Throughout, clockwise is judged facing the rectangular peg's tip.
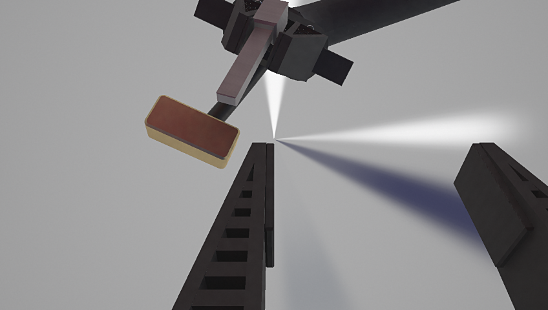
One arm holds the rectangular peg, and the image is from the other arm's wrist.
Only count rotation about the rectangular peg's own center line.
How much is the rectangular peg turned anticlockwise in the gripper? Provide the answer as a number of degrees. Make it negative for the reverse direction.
15

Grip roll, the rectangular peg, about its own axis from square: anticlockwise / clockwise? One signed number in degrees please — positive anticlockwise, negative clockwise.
15
